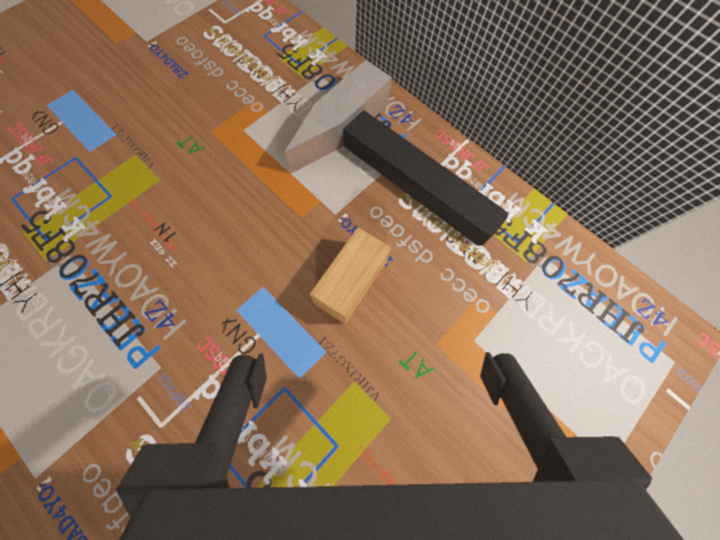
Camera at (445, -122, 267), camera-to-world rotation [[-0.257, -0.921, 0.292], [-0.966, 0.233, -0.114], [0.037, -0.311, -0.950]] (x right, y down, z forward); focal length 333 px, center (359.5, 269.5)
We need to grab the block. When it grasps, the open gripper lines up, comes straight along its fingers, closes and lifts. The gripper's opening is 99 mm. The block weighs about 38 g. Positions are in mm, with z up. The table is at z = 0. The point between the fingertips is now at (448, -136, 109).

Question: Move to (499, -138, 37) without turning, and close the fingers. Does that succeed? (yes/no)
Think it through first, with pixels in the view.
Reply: Open fingertips: (279, 295) and (420, 295)
Their height above the table: 37 mm
Way in: clear.
The fingers overlap it by 1 mm from their tips.
They meet a corner or a slope.
That's too steep for friction to hold.
Answer: no
